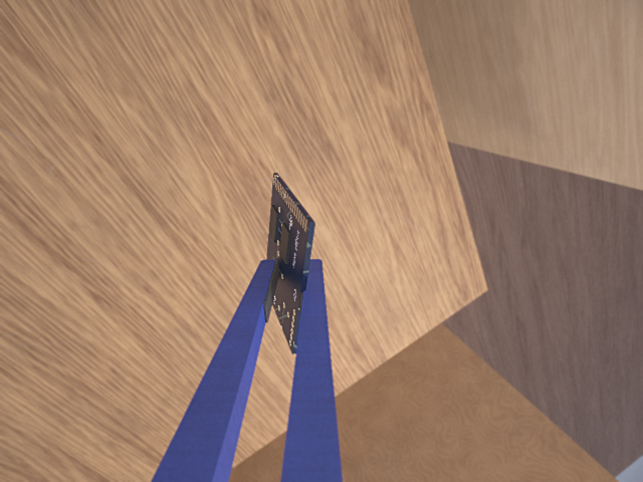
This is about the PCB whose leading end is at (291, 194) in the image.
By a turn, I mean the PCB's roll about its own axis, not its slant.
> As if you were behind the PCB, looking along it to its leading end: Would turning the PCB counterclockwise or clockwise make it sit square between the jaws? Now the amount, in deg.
Counterclockwise, 22°
